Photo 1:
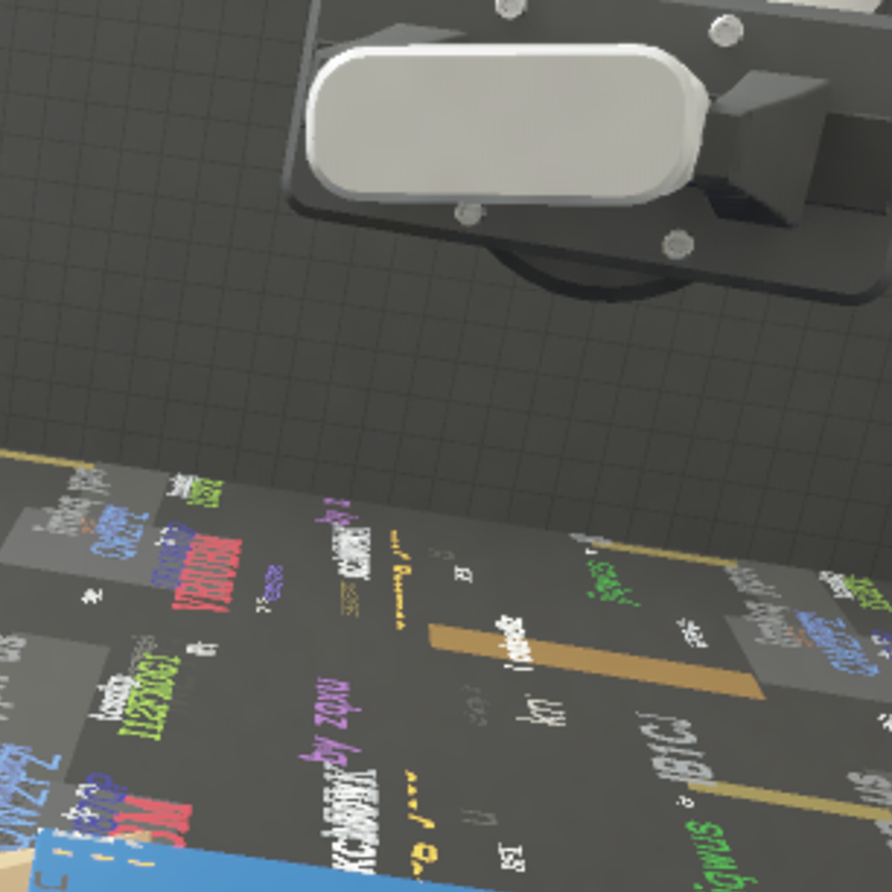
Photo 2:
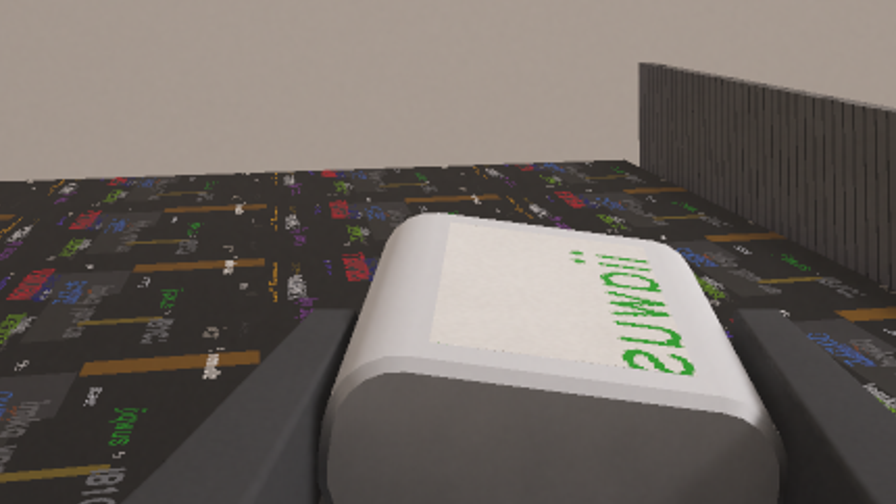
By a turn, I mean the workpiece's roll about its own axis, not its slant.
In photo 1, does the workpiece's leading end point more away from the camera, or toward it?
Toward

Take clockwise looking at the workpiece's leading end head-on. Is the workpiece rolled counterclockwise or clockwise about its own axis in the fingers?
Counterclockwise
